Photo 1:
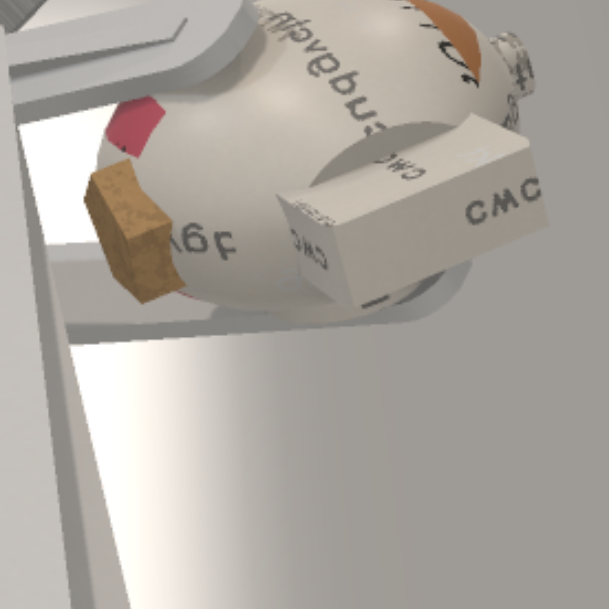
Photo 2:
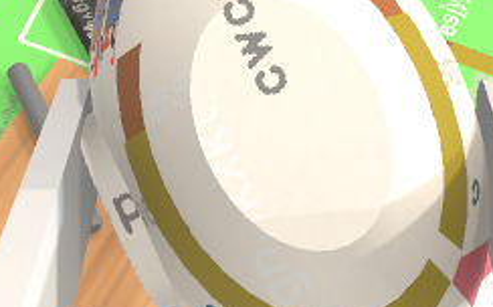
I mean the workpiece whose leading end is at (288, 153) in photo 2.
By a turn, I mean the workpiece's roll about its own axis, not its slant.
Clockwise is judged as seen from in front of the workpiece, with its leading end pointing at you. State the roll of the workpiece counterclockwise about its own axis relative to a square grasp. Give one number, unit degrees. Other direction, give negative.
-25

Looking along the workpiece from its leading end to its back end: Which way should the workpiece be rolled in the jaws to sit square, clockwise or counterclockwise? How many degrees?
Counterclockwise, 25 degrees

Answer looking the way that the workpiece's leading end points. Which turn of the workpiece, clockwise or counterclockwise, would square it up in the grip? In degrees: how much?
Clockwise, 25 degrees

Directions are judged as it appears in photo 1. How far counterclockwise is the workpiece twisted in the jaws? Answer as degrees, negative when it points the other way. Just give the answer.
-25
